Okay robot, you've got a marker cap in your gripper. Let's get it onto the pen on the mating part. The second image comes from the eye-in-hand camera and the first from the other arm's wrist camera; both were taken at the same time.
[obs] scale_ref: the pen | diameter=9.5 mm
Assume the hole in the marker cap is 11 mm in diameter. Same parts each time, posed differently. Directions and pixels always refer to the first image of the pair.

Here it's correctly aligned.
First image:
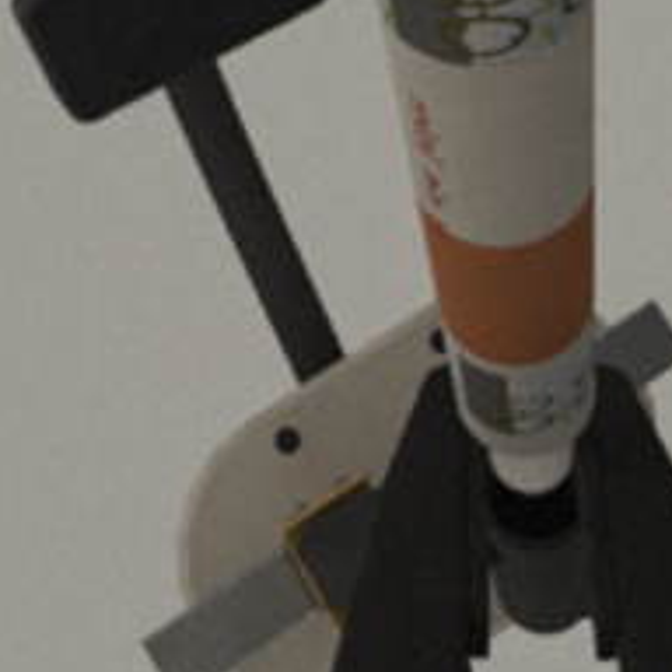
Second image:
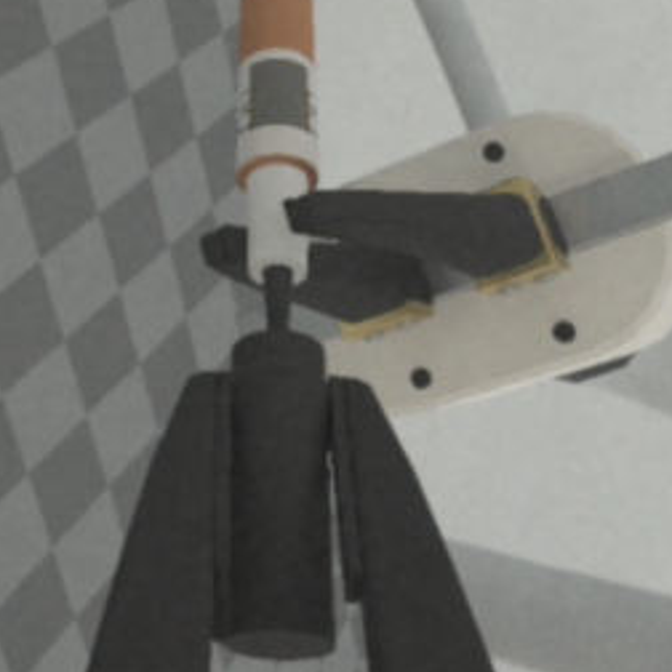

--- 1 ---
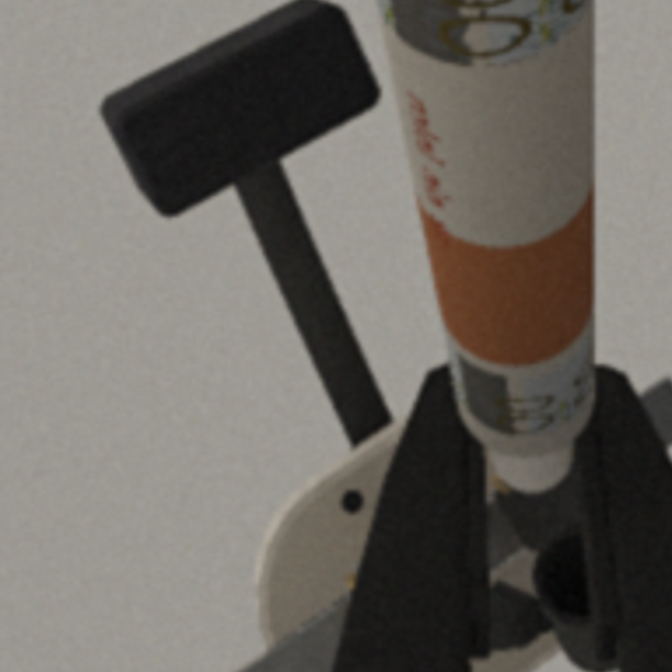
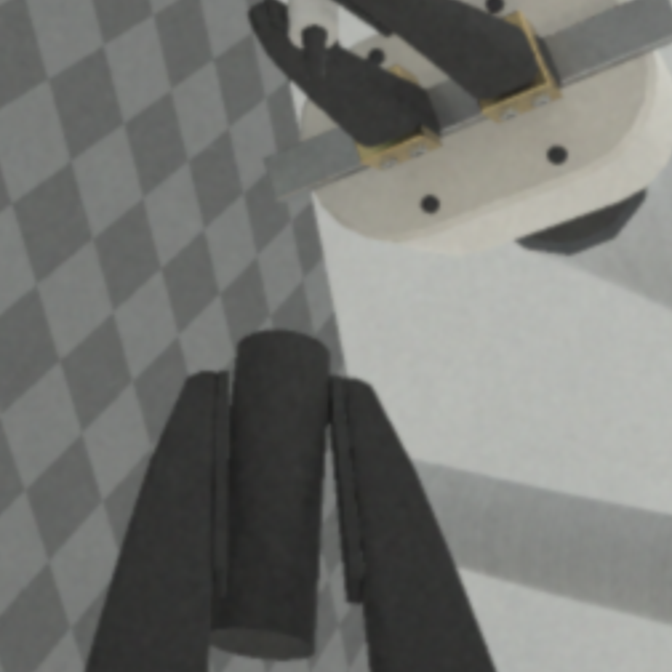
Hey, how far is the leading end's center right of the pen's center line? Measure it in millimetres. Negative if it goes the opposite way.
4.7

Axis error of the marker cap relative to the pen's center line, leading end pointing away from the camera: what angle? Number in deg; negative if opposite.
-2
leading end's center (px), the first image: (579, 575)
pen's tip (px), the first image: (535, 484)

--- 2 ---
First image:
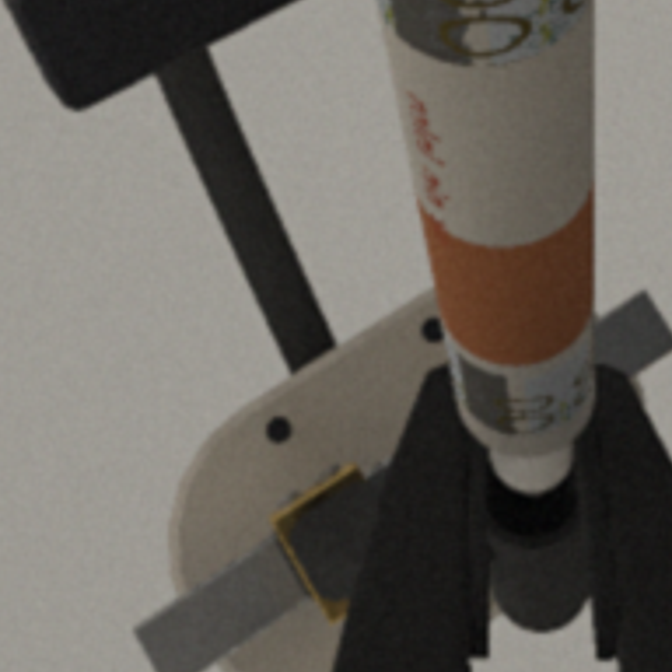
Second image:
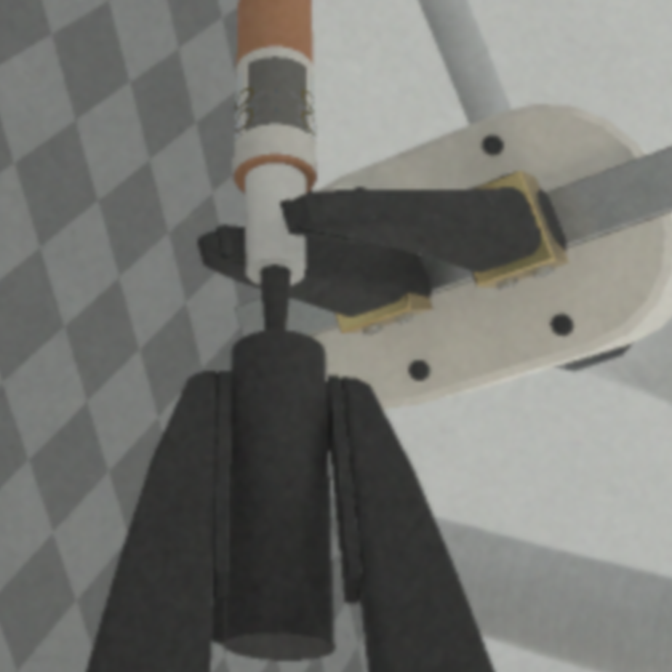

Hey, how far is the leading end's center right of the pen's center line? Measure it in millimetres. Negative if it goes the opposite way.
-0.6

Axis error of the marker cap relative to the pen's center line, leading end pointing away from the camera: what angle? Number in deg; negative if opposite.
0
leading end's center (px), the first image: (530, 487)
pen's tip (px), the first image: (535, 484)
